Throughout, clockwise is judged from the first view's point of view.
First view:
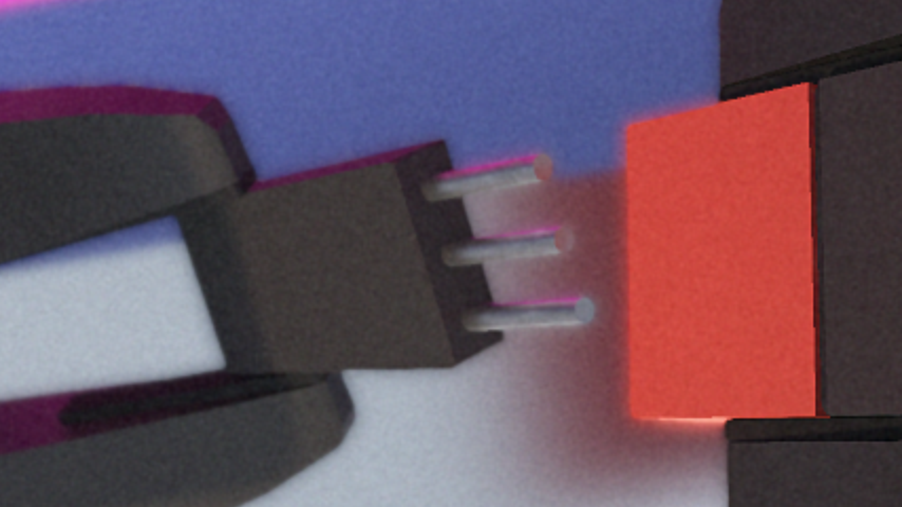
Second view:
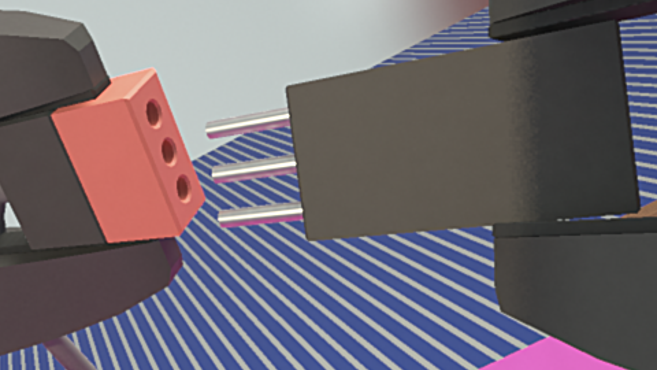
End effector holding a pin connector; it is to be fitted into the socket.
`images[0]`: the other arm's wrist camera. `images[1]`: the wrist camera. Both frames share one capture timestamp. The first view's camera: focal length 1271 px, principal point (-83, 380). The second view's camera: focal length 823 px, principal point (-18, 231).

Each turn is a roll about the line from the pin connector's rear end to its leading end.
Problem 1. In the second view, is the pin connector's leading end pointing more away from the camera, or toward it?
Away

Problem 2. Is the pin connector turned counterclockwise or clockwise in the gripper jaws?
Clockwise

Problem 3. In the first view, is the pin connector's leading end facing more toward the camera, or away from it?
Toward
